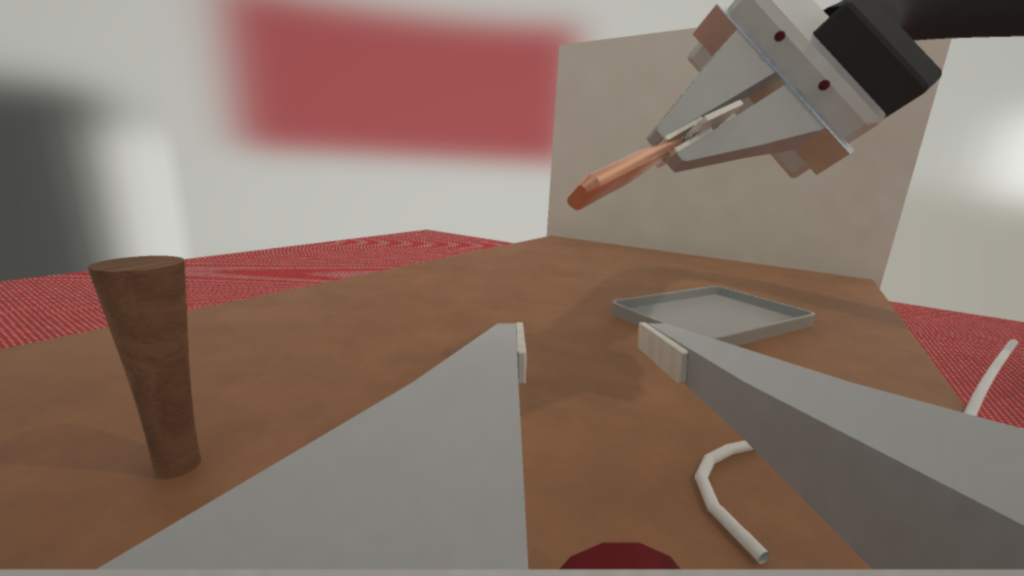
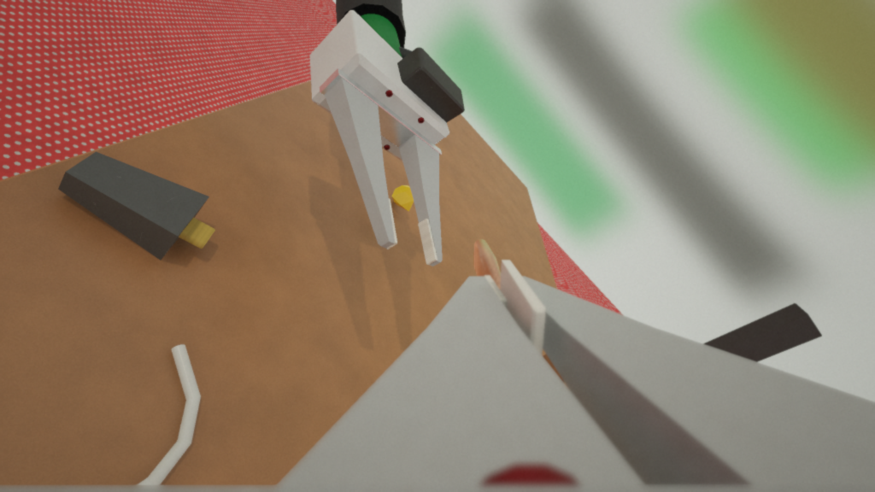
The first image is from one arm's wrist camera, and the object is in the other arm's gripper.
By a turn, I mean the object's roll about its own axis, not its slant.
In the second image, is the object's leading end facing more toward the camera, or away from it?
away
